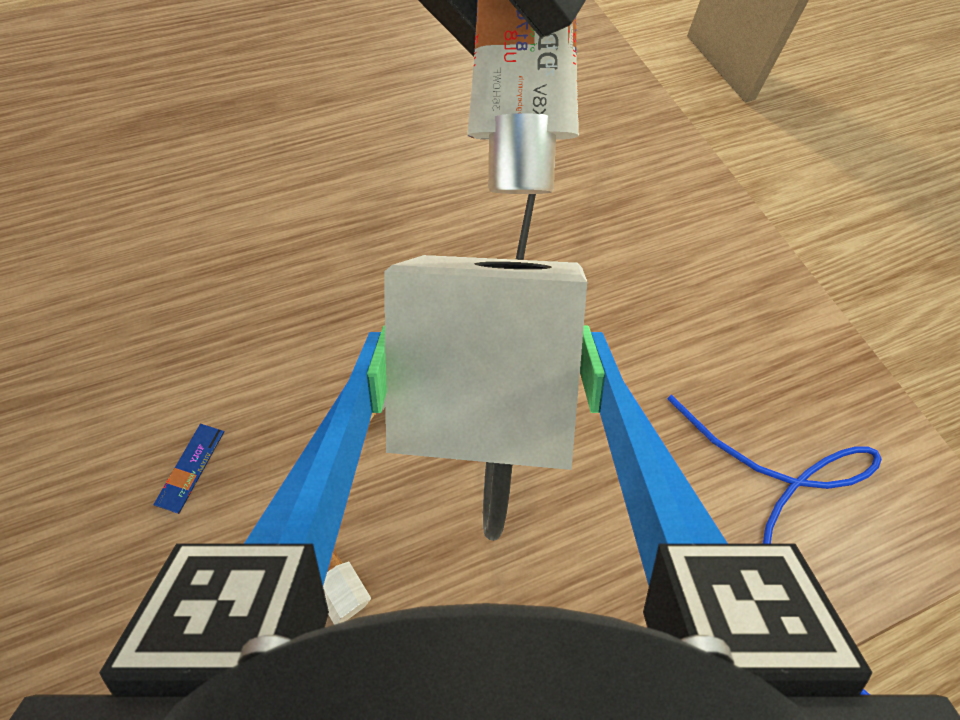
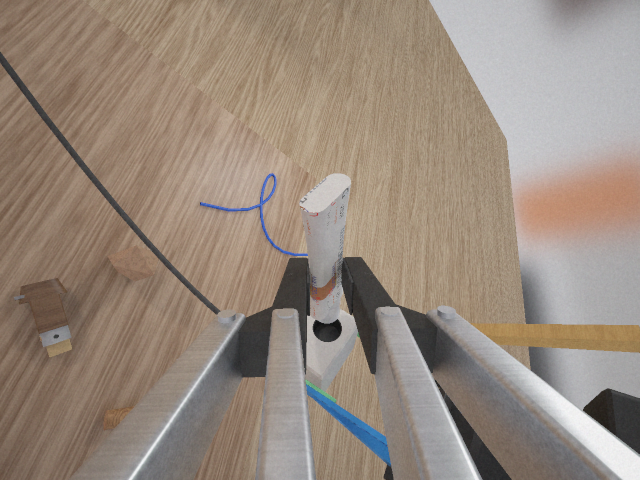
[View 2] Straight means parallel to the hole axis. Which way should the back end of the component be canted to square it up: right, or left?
It should be canted right.
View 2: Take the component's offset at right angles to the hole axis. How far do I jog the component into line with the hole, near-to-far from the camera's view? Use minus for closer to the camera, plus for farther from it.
-1.5 mm
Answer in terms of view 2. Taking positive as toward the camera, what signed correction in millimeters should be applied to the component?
+1.5 mm
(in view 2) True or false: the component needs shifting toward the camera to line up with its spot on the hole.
True
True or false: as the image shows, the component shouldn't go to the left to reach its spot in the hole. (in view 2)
True
